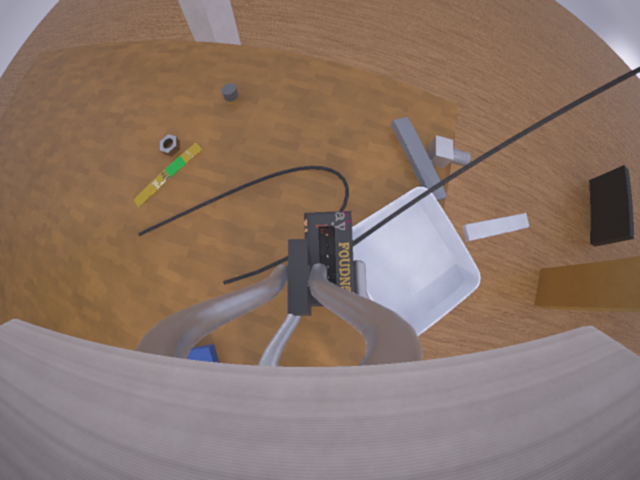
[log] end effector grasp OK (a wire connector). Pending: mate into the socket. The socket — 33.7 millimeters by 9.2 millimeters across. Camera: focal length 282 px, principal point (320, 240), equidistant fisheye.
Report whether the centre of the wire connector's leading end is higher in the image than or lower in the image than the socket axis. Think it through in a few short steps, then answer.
Leading end at (303, 285), socket at (327, 255)
Gap along the axis ≈ 3.8 mm
Pushed straight in, it lands at (304, 285)
Its miss has a component of 29.8 px toward the bottom of the picture
Scale that way ≈ 1.8 px/mm
Offset = 29.8 / 1.8 = 16.6 mm
=> lower
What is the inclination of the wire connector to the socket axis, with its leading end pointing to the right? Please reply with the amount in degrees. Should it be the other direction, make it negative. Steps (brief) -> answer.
Leading end at (303, 285)
20 mm back along its center line: (299, 278)
If it were straight, that would be at (297, 287)
The difference has a component of 1.9 px to the right
At about 2.09 px/mm, that's 1.9 / 2.09 = 0.9 mm
Its back end leans asin(0.9 / 20) = 3° that way, so its leading end points to the left
=> -3
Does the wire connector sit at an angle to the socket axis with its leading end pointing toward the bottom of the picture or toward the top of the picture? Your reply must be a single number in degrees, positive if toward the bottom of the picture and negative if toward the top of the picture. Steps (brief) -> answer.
Leading end at (303, 285)
20 mm back along its center line: (299, 278)
If it were straight, that would be at (297, 287)
The difference has a component of 9.1 px toward the top of the picture
At about 2.11 px/mm, that's 9.1 / 2.11 = 4.3 mm
Its back end leans asin(4.3 / 20) = 12° that way, so its leading end points toward the bottom of the picture
=> 12
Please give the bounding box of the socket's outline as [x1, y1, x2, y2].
[318, 225, 336, 286]
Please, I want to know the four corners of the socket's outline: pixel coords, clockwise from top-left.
(318, 226), (334, 225), (336, 286), (320, 286)
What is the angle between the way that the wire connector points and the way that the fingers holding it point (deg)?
29 degrees
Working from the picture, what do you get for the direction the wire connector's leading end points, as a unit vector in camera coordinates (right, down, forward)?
[0.04, 0.33, 0.94]
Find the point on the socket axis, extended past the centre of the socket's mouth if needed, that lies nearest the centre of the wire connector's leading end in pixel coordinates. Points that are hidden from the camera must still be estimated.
(327, 255)
